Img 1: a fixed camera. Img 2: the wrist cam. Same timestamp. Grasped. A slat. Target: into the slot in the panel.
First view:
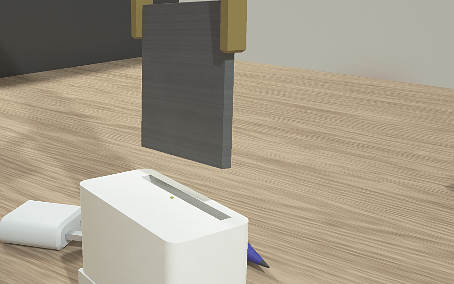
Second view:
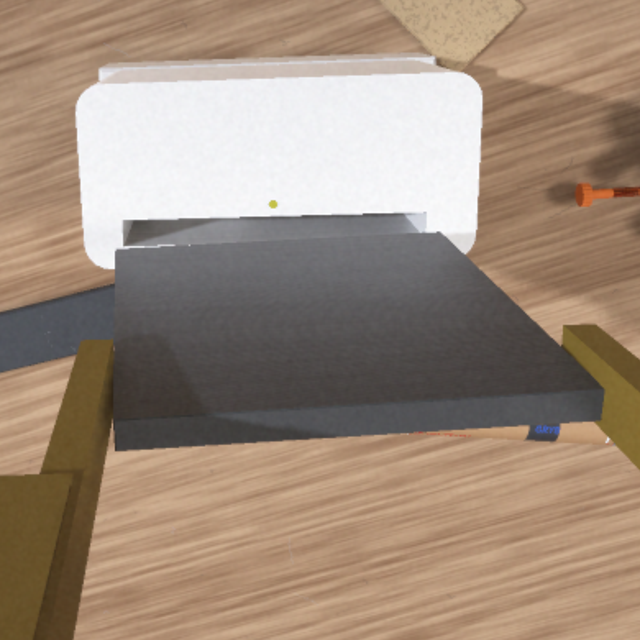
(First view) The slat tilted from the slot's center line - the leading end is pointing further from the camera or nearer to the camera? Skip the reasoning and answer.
Nearer
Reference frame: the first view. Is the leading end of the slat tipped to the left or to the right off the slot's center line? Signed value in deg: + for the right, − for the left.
-1
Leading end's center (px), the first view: (182, 156)
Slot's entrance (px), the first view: (182, 195)
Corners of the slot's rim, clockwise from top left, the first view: (140, 176), (150, 174), (231, 217), (220, 220)
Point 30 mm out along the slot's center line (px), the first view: (182, 135)
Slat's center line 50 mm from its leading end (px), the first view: (184, 50)
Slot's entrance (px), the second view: (273, 229)
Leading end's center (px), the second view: (279, 251)
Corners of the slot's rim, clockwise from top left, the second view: (121, 220), (426, 212), (425, 238), (123, 246)
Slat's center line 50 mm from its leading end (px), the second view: (328, 353)
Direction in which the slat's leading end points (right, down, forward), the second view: [-0.06, -0.34, 0.94]
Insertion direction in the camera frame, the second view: [0.04, -0.27, 0.96]
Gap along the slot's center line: 19.8 mm
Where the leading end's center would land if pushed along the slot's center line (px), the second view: (273, 229)
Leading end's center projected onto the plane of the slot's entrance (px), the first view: (182, 195)
